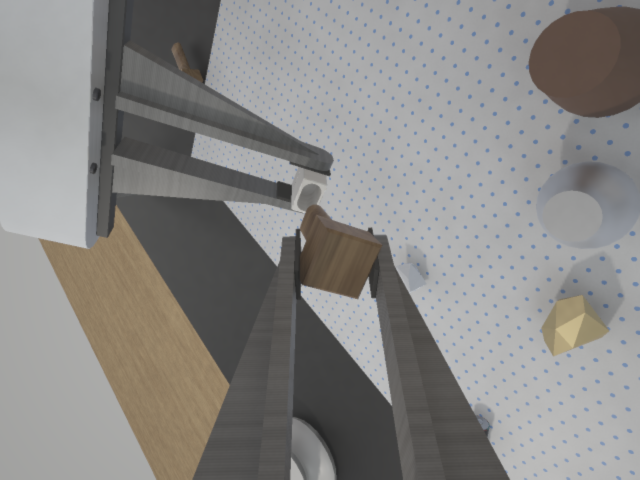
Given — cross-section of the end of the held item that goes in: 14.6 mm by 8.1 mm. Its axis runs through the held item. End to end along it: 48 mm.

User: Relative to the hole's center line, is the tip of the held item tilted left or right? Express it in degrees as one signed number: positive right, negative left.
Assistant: -11
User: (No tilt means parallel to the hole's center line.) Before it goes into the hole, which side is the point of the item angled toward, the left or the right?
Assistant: It's angled toward the left.
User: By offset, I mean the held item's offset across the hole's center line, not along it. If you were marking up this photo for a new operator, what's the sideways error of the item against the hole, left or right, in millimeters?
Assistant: Right, 0.9 mm
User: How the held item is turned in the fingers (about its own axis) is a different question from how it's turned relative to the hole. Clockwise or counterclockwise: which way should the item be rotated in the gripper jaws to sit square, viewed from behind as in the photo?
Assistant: Counterclockwise
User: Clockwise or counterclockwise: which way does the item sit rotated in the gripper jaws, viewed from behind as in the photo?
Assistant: Clockwise
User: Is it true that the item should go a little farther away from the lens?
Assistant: Yes
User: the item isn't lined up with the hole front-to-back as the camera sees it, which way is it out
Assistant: forward, toward the camera
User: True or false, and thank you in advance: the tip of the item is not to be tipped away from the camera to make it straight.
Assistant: True
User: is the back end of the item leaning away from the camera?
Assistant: no
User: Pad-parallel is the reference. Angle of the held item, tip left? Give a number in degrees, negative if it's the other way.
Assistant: +12
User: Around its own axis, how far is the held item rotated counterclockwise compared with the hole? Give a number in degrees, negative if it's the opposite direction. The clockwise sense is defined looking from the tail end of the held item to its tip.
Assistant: -3
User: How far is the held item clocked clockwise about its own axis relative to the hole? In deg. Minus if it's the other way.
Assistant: +3
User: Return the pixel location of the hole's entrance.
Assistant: [309, 197]
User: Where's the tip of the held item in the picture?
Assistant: [311, 220]
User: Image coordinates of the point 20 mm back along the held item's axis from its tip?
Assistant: [322, 236]
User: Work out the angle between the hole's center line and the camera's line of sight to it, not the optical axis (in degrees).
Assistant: 32
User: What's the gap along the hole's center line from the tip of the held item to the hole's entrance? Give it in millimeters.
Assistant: 21.1 mm
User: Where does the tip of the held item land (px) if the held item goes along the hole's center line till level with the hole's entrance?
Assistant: [310, 194]
